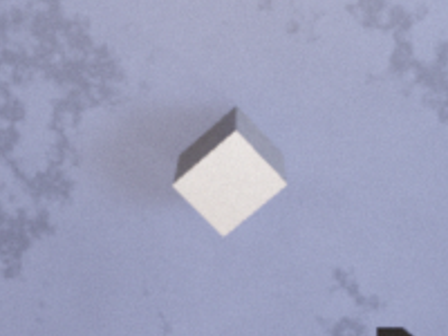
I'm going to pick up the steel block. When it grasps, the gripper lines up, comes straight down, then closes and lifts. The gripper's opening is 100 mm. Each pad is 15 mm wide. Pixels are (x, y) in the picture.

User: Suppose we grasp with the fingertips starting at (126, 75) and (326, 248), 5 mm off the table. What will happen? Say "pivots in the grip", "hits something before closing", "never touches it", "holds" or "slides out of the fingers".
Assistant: holds
